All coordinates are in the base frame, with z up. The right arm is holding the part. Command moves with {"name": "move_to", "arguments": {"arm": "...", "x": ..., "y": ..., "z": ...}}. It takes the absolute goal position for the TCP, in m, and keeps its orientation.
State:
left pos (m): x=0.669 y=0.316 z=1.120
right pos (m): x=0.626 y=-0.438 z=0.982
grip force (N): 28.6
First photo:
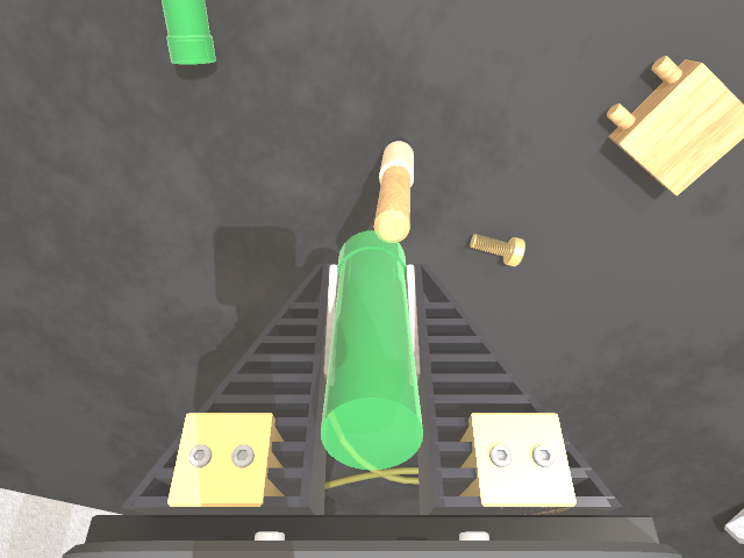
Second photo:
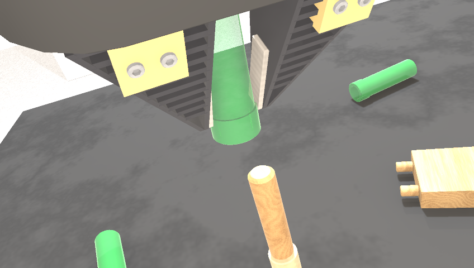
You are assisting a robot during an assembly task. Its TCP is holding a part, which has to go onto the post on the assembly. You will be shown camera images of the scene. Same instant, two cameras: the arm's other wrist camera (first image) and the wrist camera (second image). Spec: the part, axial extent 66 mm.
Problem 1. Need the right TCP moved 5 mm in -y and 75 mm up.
{"name": "move_to", "arguments": {"arm": "right", "x": 0.626, "y": -0.443, "z": 1.057}}
